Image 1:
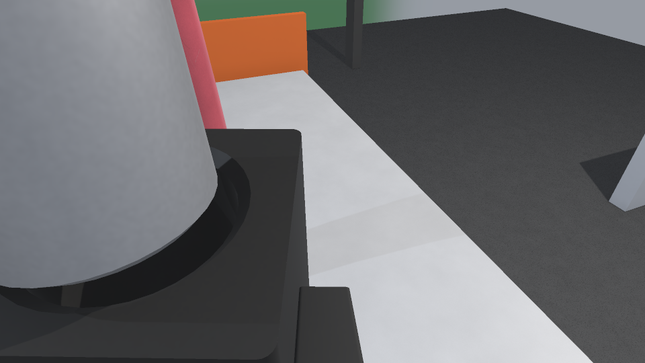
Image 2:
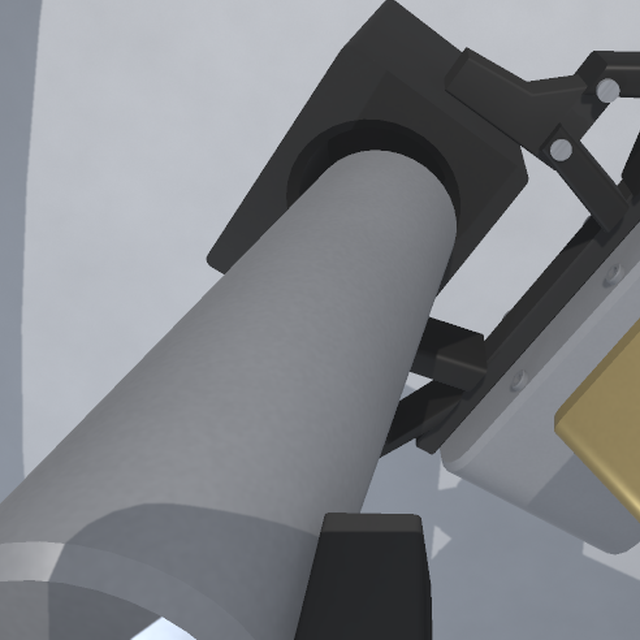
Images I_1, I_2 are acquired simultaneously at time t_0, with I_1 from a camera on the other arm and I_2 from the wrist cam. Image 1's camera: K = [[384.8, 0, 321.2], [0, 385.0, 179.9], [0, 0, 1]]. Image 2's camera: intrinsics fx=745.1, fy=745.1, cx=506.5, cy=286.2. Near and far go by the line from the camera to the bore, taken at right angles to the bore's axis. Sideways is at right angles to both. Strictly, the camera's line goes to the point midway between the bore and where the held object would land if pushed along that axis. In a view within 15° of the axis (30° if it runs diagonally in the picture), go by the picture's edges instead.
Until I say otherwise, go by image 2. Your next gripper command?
Tilt the gripped round peg's rear end 7 degrees right, pivoting on its leading end. Move the gripped round peg 2.6 mm left and 1.6 mm closer to the camera. Then push it straight in.
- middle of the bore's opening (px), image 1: [129, 206]
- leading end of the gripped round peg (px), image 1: [110, 212]
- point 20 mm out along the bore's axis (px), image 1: [67, 63]
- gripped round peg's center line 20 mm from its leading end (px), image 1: [35, 52]
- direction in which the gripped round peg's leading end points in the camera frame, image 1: [0.08, 0.84, 0.54]
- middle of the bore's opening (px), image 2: [374, 205]
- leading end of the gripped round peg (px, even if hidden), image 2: [384, 219]
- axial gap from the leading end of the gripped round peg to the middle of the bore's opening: 1.7 mm
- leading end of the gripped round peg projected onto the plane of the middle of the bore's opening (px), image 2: [385, 216]
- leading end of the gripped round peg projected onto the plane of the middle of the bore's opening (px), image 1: [115, 221]
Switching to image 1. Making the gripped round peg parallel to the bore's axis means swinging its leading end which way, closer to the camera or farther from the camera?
farther
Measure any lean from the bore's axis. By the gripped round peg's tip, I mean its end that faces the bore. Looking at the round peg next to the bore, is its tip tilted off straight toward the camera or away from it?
Its tip is tilted off toward the camera.
